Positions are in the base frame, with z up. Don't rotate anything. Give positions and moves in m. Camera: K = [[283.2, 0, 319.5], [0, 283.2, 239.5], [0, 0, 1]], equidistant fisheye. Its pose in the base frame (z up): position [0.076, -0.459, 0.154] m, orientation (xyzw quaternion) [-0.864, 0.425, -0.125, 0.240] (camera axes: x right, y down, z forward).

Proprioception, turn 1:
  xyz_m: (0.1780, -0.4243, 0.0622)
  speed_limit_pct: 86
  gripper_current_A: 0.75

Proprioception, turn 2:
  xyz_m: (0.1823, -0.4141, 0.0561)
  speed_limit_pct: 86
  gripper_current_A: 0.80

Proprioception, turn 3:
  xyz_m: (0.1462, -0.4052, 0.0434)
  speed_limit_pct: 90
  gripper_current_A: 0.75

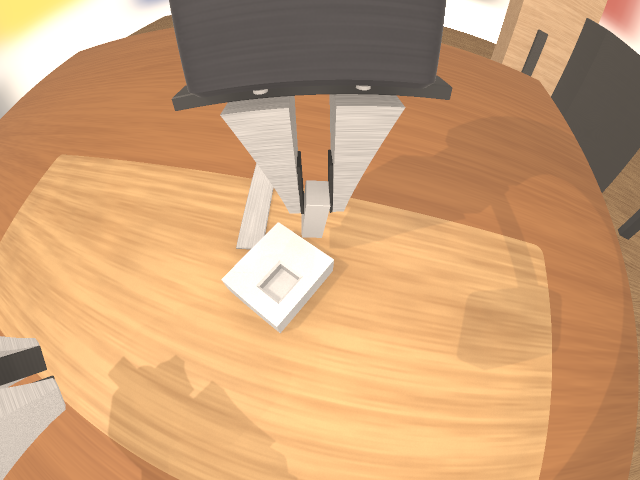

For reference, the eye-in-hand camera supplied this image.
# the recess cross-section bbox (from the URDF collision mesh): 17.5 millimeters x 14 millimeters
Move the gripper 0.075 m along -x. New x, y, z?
(0.0712, -0.4052, 0.0434)
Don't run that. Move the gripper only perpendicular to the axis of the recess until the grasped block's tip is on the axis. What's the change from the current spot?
(-0.0339, -0.0046, 0.0000)
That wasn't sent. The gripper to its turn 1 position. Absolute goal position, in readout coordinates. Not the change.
(0.1780, -0.4243, 0.0622)
